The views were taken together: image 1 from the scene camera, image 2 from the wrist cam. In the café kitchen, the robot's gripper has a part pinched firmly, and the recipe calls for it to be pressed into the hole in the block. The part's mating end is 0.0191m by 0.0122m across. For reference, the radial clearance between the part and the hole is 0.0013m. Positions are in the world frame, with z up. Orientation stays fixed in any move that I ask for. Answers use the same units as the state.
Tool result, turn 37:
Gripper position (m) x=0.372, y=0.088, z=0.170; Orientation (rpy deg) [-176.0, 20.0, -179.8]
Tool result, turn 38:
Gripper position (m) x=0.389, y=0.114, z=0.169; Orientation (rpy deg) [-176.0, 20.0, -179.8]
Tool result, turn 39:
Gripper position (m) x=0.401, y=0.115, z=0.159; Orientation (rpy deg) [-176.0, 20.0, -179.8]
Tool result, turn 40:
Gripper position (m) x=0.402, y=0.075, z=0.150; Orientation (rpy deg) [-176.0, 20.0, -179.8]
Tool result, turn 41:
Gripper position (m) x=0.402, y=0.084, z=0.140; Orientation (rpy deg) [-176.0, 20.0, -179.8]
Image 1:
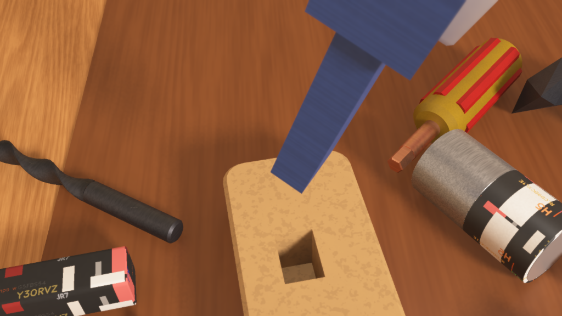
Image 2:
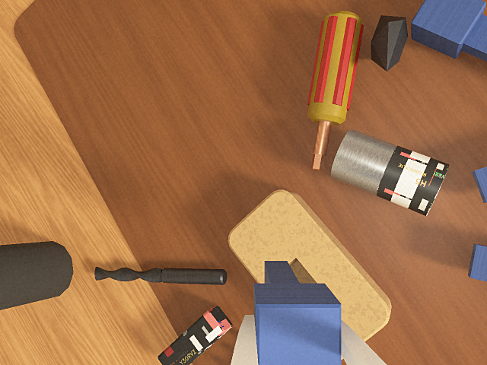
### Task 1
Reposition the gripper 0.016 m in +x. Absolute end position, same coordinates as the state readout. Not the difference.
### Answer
x=0.418, y=0.084, z=0.140
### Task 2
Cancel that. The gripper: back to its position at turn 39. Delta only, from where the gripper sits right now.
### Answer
x=-0.001, y=0.031, z=0.019
